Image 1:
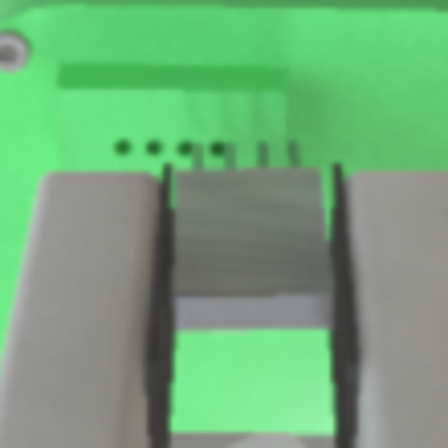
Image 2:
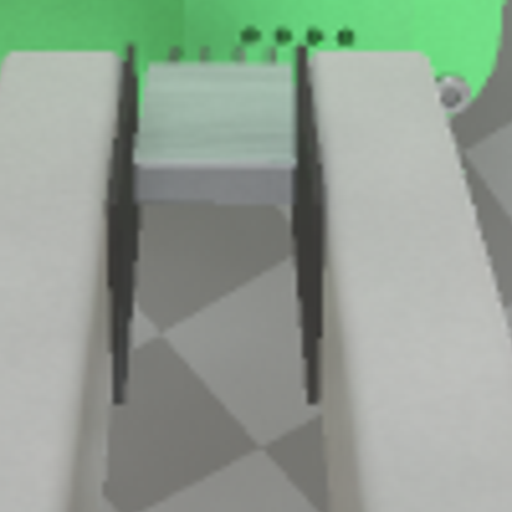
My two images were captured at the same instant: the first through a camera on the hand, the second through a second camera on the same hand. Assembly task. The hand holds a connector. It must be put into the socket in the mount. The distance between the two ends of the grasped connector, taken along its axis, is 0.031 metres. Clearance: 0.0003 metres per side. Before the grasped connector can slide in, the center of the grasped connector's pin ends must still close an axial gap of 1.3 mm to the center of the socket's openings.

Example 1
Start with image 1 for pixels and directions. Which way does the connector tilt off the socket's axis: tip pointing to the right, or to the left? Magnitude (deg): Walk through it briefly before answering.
Tip at (245, 146)
30 mm back along its center line: (254, 308)
If it were straight, that would be at (244, 307)
The difference has a component of 9.5 px to the right
At about 10.66 px/mm, that's 9.5 / 10.66 = 0.9 mm
Its back end leans asin(0.9 / 30) = 2° that way, so its tip points to the left
Answer: Left, 2°
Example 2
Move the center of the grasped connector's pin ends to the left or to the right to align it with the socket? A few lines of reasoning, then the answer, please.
Tip at (245, 146), socket at (170, 149)
Gap along the axis ≈ 1.3 mm
Pushed straight in, it lands at (245, 140)
Its miss has a component of 74.7 px to the right
Scale that way ≈ 9.04 px/mm
Offset = 74.7 / 9.04 = 8.3 mm
Answer: Left
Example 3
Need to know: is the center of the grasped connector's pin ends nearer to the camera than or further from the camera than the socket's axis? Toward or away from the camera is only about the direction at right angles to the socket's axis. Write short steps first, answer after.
Image 1: tip at (245, 146), socket at (170, 149)
Image 2: tip at (222, 52), socket at (298, 37)
Let g be the gap along the axis, d the offset away from image 1's camera, and s the offset to the right in image 1
s ≈ 8.3 mm
In image 1 it looks -1.0 mm out along the axis: 0.51 g + 0.86 d - 0.04 s = -1.0
In image 2 it looks 0.6 mm out along the axis: 0.39 g - 0.9 d - 0.17 s = 0.6
Solving: g = 1.4 mm, d = -1.6 mm
Answer: Nearer
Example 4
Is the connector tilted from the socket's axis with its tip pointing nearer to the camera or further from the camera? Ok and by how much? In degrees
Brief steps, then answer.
Tip at (245, 146)
30 mm back along its center line: (254, 308)
If it were straight, that would be at (244, 307)
The difference has a component of 0.1 px further from the camera
At about 8.61 px/mm, that's 0.1 / 8.61 = 0.0 mm
Its back end leans asin(0.0 / 30) = 0° that way
Answer: 0°
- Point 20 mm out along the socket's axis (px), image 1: (162, 250)
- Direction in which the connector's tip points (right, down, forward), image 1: [-0.03, -0.48, 0.88]
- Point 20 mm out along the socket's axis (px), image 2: (307, 116)
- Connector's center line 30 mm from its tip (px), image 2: (214, 180)
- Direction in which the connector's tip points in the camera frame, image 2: [0.03, -0.36, 0.93]
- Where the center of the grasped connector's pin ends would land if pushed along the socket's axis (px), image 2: (222, 47)
